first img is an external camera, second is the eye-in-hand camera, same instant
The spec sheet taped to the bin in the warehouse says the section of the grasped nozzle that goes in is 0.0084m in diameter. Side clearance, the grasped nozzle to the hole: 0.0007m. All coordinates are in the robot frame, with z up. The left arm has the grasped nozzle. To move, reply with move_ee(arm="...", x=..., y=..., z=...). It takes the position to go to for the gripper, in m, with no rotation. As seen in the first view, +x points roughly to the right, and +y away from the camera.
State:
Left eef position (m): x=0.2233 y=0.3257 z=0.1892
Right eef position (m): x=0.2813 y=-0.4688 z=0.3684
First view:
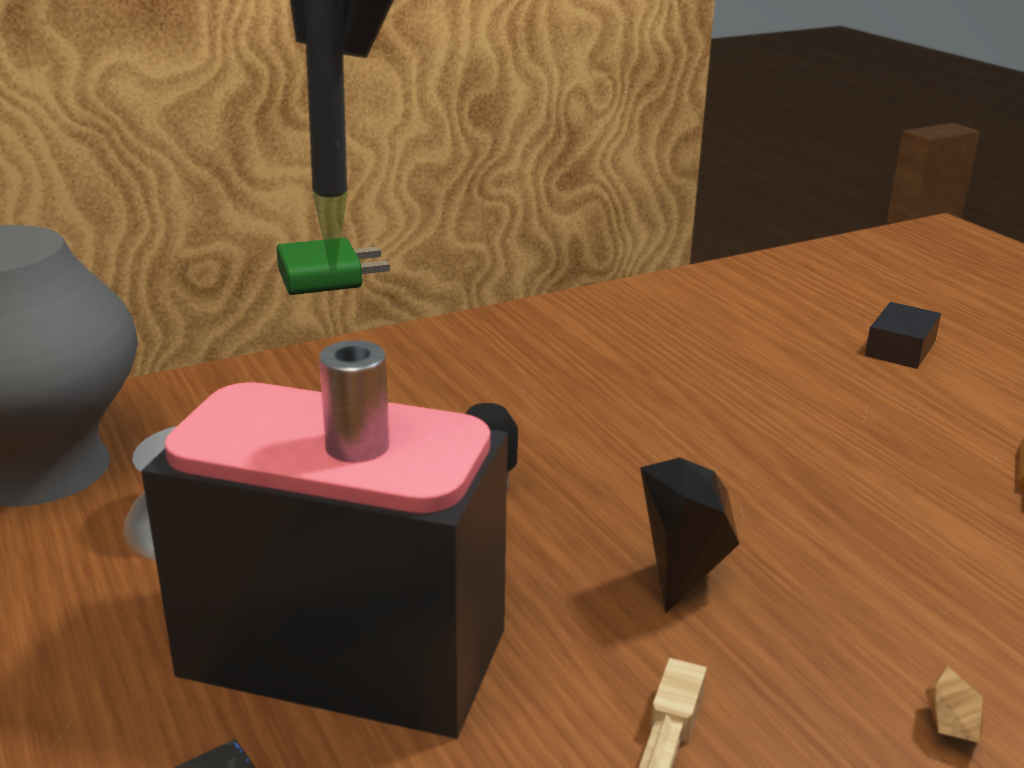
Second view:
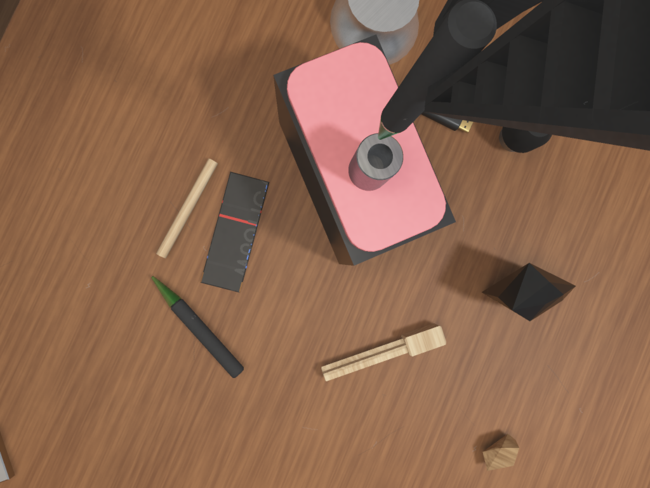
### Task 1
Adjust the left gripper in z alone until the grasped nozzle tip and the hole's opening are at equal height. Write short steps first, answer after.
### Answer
Now at x=0.2233 y=0.3257 z=0.1892
Move by x=0.0000 y=0.0000 z=-0.0255
x: 0.2233 + 0.0000 = 0.2233
y: 0.3257 + 0.0000 = 0.3257
z: 0.1892 - 0.0255 = 0.1637
Answer: move_ee(arm="left", x=0.2233, y=0.3257, z=0.1637)
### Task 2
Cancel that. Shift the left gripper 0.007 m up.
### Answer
move_ee(arm="left", x=0.2233, y=0.3257, z=0.1962)
